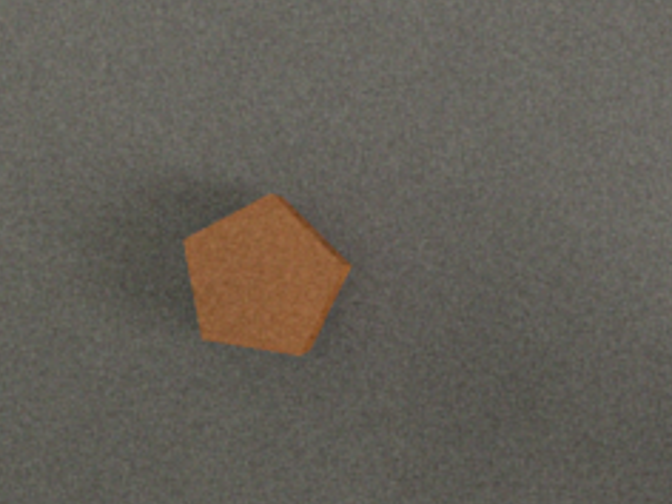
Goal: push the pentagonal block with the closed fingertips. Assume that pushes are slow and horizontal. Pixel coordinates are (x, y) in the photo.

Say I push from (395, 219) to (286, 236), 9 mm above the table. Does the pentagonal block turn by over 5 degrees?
Yes
